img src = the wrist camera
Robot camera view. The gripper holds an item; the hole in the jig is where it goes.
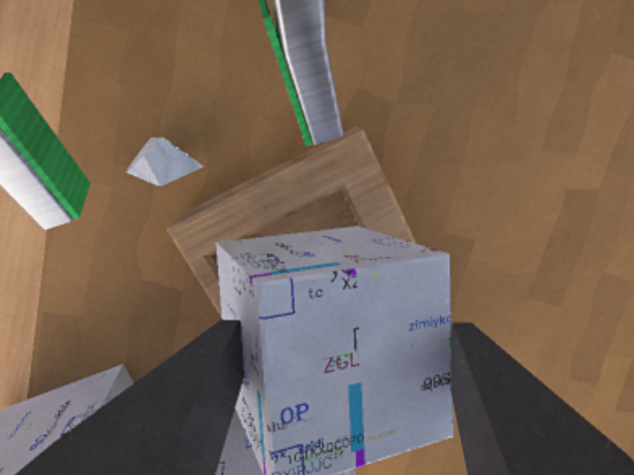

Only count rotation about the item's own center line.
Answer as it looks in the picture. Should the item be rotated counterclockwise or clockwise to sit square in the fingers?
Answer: Clockwise
